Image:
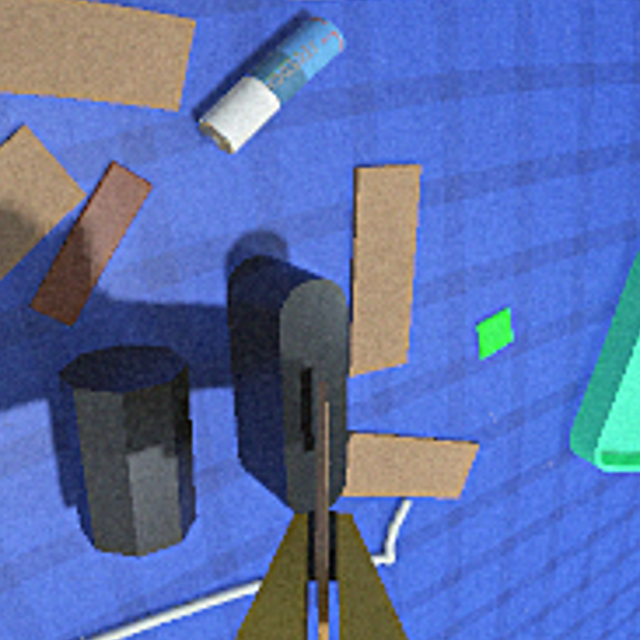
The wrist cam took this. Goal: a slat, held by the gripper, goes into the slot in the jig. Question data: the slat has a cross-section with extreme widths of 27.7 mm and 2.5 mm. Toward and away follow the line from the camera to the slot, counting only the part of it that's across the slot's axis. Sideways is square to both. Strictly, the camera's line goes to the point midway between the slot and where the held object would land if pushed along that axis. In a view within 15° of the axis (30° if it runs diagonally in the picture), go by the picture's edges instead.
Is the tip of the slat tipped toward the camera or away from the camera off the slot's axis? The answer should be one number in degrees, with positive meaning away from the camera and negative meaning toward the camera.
26

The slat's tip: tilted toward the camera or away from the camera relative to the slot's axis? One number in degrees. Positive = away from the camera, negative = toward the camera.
26

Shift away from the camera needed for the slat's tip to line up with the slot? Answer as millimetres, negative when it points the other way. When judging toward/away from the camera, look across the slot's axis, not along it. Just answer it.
1.6
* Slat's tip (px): (324, 422)
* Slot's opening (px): (307, 411)
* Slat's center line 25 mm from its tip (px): (323, 467)
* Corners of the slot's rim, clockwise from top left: (299, 369), (312, 366), (314, 449), (302, 454)
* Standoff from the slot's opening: 11.0 mm
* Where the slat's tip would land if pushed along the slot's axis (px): (304, 409)
